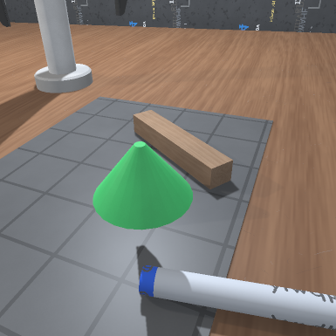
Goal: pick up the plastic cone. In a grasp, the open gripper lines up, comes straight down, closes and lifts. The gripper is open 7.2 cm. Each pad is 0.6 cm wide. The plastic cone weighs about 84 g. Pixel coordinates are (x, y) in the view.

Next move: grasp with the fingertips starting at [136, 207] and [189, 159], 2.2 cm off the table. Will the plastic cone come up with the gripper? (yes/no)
no
